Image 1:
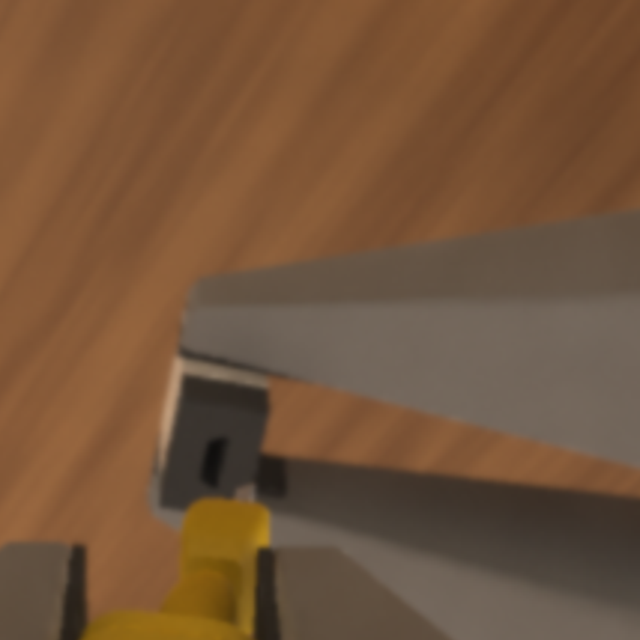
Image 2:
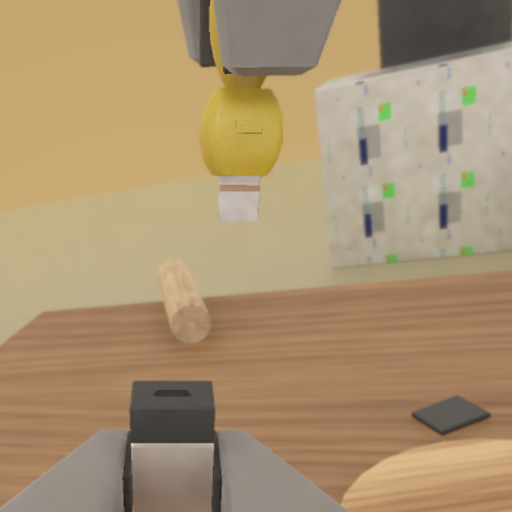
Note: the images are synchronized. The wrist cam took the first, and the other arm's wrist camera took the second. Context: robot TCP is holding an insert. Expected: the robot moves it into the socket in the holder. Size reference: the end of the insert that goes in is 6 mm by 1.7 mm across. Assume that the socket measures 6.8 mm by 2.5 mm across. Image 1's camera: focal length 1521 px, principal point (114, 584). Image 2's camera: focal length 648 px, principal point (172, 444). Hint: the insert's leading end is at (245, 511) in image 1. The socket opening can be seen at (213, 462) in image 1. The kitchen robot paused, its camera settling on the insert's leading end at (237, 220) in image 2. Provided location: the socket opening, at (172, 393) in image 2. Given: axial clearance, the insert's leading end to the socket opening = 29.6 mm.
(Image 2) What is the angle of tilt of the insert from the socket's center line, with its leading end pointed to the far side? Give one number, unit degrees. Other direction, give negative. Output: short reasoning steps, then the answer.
If it were straight, the insert would be seen about 76° from end-on
It's seen about 87° from end-on
Its rear end leans 87 - 76 = 11° to the far side, so its leading end points to the near side
=> -11
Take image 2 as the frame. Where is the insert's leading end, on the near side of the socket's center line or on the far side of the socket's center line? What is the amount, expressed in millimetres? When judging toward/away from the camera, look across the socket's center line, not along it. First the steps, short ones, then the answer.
Image 2: leading end at (237, 220), socket at (172, 393)
Image 1: leading end at (245, 511), socket at (213, 462)
Let g be the gap along the axis, d the offset away from image 2's camera, and s the offset to the right in image 2
s ≈ 9.7 mm
In image 2 it looks 25.7 mm out along the axis: 0.88 g + 0.48 d - 0.02 s = 25.7
In image 1 it looks 2.8 mm across the axis (right is positive): -0.96 d + 0.28 s = 2.8
Solving: g = 29.5 mm, d = -0.1 mm
=> 0.1 mm to the near side
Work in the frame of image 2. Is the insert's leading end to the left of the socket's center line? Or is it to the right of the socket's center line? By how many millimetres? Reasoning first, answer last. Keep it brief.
Leading end at (237, 220), socket at (172, 393)
Gap along the axis ≈ 29.6 mm
Pushed straight in, it lands at (227, 394)
Its miss has a component of 55.4 px right
Scale that way ≈ 5.73 px/mm
Offset = 55.4 / 5.73 = 9.7 mm
=> 9.7 mm right
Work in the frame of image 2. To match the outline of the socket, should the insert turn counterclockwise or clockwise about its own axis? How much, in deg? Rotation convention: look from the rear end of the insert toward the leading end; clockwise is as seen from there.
10° clockwise
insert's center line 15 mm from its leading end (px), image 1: (217, 583)
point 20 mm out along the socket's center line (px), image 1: (216, 547)
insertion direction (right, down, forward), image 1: [0.04, -0.51, 0.86]
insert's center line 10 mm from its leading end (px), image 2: (240, 147)
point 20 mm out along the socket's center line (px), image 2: (172, 281)
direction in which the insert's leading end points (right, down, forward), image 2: [-0.01, 0.93, 0.37]
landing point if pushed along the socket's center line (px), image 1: (236, 386)
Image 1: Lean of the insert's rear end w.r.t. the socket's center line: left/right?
left
